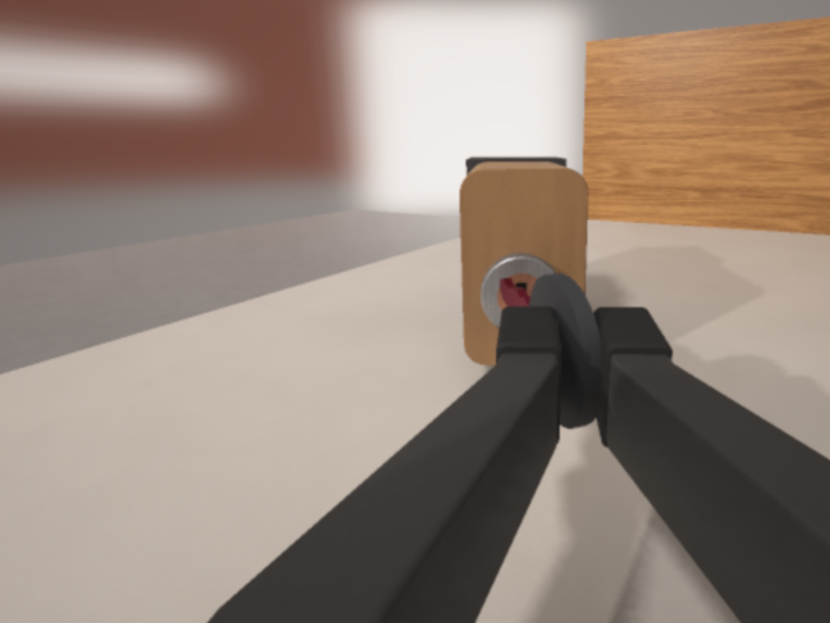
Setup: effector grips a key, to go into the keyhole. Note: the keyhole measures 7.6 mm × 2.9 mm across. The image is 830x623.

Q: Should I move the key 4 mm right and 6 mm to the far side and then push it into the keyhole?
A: No. Swing the key's rear end 15 deg left and 6 deg to the near side, pivoting on its tip. Then make that move, and push it straight in.
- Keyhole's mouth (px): [521, 296]
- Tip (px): [503, 282]
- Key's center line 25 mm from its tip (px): [538, 322]
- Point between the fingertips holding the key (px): [573, 352]
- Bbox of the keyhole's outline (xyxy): [515, 282, 526, 310]
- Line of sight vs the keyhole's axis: 17 deg
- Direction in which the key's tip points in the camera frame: [-0.30, -0.29, 0.91]
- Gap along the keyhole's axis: 6 mm
